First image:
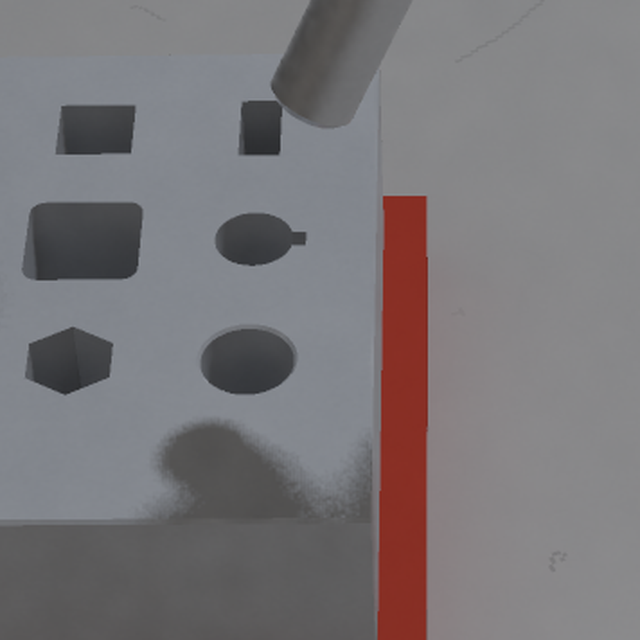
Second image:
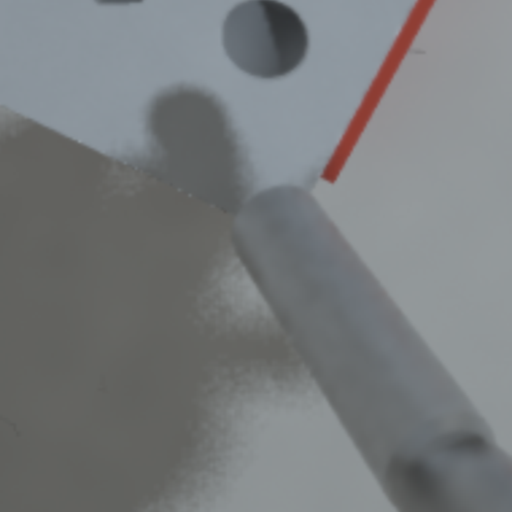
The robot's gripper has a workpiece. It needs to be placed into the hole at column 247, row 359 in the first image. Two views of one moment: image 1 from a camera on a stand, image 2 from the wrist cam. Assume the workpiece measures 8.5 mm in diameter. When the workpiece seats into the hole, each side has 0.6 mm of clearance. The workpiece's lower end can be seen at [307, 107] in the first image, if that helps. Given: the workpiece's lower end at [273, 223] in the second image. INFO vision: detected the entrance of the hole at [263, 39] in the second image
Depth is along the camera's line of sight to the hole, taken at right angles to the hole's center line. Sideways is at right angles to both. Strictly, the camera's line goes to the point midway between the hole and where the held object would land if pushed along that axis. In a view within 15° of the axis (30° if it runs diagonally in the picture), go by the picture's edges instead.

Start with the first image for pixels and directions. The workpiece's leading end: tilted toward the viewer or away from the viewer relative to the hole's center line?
Toward
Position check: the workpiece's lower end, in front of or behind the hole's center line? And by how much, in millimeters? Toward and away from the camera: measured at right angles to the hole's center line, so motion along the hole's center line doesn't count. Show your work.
The first image: leading end at [307, 107], hole at [247, 359]
The second image: leading end at [273, 223], hole at [263, 39]
Let g be the gap along the axis, d the offset away from the first image's camera, and s the offset to the right in the first image
s ≈ 7.5 mm
In the first image it looks 23.3 mm out along the axis: 0.72 g + 0.7 d - 0.01 s = 23.3
In the second image it looks 14.7 mm out along the axis: 0.43 g - 0.9 d - 0.03 s = 14.7
Solving: g = 33.2 mm, d = -0.7 mm
Answer: In front, 0.7 mm
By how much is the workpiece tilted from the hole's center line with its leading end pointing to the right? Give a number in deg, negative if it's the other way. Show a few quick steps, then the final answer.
Leading end at [307, 107]
10 mm back along its center line: [351, 19]
If it were straight, that would be at [303, 23]
The difference has a component of 48.7 px to the right
At about 10.78 px/mm, that's 48.7 / 10.78 = 4.5 mm
Its back end leans asin(4.5 / 10) = 27° that way, so its leading end points to the left
Answer: -27
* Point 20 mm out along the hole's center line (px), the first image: [236, 213]
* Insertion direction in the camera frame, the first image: [0.03, 0.68, 0.73]
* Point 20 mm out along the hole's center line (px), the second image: [228, 119]
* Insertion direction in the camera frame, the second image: [0.08, -0.37, 0.93]
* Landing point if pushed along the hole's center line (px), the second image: [323, 69]
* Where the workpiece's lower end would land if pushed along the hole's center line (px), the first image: [320, 359]
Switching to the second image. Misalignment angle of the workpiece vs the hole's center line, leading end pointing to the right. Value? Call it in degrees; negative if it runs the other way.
-27
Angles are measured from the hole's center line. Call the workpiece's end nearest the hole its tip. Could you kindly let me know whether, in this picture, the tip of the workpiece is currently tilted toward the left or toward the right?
The tip is tilted toward the left.
